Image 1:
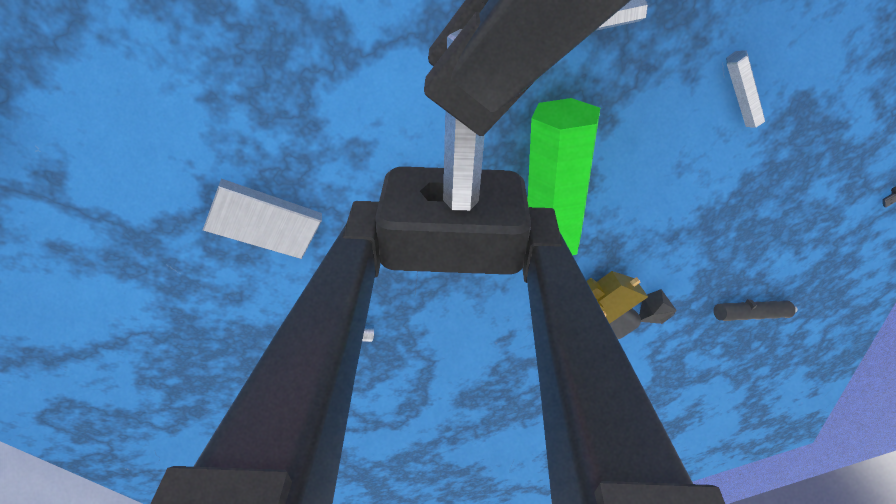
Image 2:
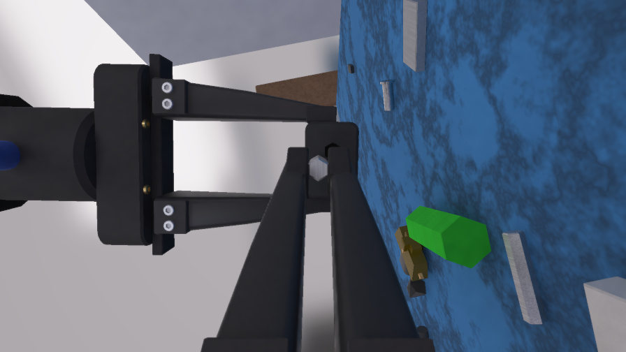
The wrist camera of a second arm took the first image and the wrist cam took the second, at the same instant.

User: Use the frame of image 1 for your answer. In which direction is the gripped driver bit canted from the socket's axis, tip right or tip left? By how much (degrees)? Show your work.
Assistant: Tip at (460, 202)
20 mm back along its center line: (464, 131)
If it were straight, that would be at (464, 131)
The difference has a component of 0.6 px right
At about 4.41 px/mm, that's 0.6 / 4.41 = 0.1 mm
Its back end leans asin(0.1 / 20) = 0° that way
Answer: 0 degrees
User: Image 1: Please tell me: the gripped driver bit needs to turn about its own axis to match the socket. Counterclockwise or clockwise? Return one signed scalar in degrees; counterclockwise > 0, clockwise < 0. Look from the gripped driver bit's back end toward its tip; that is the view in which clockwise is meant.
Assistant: -1
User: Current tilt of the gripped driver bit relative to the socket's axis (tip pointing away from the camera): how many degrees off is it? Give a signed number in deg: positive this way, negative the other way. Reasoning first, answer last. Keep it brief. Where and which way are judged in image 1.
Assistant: If it were straight, the gripped driver bit would be seen about 53° from end-on
It's seen about 54° from end-on
Its back end leans 54 - 53 = 1° away from the camera, so its tip points towards the camera
Answer: -1
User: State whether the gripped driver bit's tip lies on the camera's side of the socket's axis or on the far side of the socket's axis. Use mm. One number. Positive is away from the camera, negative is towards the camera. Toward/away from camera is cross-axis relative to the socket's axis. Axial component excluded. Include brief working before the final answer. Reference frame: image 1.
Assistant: Tip at (460, 202), socket at (437, 191)
Gap along the axis ≈ 2.4 mm
Pushed straight in, it lands at (460, 209)
Its miss has a component of 17.3 px towards the camera
Scale that way ≈ 2.28 px/mm
Offset = 17.3 / 2.28 = 7.6 mm
Answer: -7.6
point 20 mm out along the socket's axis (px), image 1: (438, 124)
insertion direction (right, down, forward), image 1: [-0.03, 0.74, 0.67]
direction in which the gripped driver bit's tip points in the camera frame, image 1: [-0.04, 0.75, 0.66]
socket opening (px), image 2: (333, 151)
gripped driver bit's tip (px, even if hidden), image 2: (318, 163)
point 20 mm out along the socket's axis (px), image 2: (334, 152)
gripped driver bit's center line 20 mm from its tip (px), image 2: (318, 166)
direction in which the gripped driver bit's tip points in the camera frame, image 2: [0.00, -0.07, 1.00]
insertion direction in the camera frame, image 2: [0.02, -0.06, 1.00]
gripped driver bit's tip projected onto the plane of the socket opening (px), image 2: (318, 163)
